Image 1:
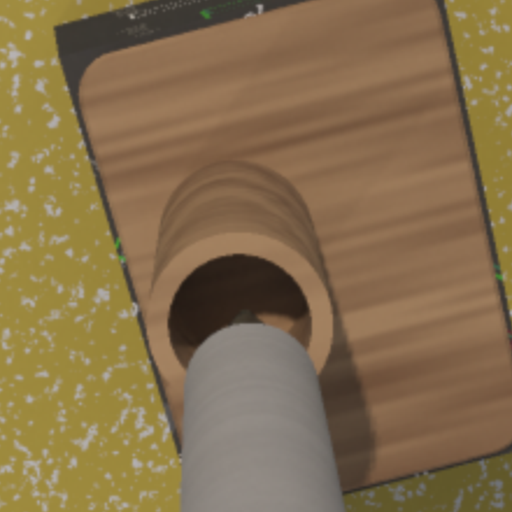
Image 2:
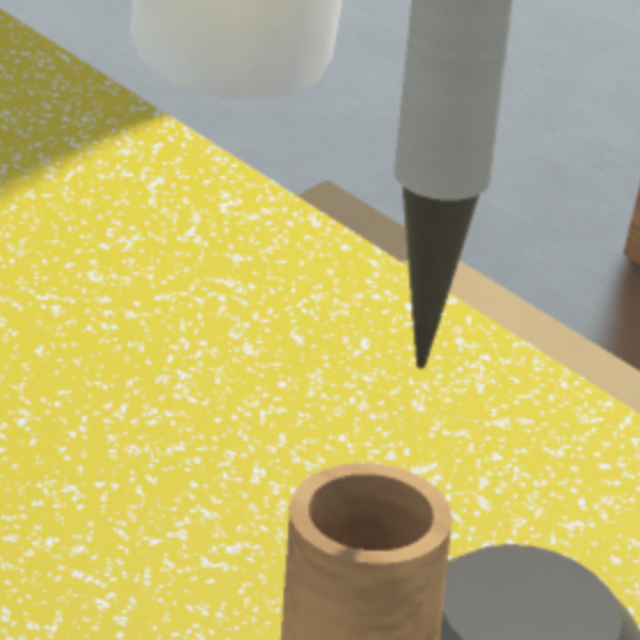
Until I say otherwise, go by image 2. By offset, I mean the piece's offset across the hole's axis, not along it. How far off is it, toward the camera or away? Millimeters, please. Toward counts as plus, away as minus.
-5 mm
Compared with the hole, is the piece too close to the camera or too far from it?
Too far
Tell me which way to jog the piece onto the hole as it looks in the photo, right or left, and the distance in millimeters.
Left, 6 millimeters
